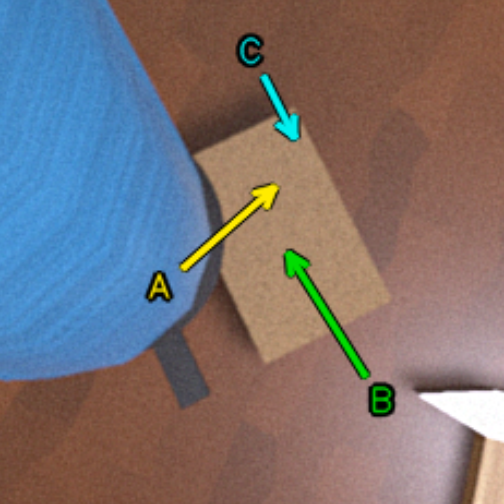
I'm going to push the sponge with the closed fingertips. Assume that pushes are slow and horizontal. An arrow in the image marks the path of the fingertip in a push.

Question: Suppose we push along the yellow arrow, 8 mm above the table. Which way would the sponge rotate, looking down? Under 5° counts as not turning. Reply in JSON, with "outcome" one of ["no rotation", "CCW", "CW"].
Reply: {"outcome": "CW"}
